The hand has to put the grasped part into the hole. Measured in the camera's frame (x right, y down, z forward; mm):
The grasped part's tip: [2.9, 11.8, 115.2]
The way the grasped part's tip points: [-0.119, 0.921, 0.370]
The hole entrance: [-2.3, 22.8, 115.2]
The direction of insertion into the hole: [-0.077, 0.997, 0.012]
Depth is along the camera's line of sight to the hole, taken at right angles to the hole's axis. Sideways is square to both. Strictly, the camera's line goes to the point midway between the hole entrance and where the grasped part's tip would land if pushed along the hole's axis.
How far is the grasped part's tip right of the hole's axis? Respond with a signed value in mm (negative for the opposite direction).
+4
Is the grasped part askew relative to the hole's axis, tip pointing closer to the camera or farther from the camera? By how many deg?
21 degrees farther
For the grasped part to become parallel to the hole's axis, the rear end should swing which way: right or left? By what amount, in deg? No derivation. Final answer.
3 degrees left
